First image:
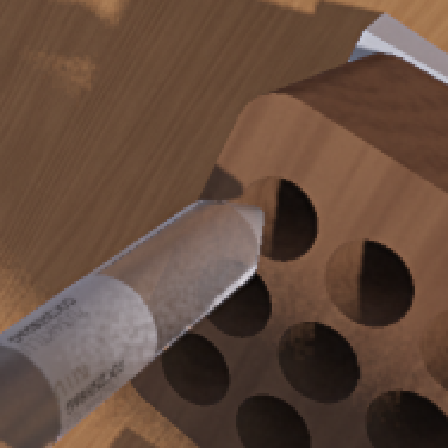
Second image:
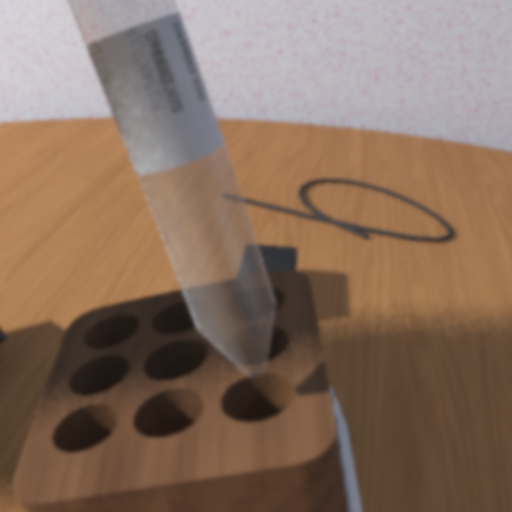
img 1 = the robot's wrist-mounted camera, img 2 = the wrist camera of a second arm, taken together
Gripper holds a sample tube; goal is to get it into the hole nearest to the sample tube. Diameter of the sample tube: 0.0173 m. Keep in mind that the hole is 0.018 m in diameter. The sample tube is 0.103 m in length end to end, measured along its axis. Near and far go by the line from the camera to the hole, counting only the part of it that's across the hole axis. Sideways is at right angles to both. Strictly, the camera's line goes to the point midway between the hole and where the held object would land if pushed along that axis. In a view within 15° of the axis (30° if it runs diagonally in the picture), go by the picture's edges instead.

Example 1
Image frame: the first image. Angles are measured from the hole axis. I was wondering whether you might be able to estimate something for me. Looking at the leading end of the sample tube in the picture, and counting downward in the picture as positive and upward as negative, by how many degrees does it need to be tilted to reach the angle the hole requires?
+5°

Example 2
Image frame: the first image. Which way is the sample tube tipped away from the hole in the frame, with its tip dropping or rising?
rising

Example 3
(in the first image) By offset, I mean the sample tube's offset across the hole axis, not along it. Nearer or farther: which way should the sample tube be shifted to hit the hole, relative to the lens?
Farther

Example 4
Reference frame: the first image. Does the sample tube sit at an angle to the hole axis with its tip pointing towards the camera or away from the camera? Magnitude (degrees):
0°

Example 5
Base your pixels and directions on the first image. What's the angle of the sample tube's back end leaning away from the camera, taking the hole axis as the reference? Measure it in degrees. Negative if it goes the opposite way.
0
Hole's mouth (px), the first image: (276, 219)
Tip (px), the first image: (253, 215)
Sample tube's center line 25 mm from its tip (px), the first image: (190, 263)
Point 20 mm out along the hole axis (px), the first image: (226, 247)
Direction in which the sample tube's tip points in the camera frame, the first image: [0.62, -0.34, 0.71]
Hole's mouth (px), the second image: (257, 396)
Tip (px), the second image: (256, 371)
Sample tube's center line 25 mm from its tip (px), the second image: (222, 274)
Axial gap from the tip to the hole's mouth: 9.7 mm
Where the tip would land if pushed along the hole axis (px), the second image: (264, 404)
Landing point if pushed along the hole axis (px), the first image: (277, 202)

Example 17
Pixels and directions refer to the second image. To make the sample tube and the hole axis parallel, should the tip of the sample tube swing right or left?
Left
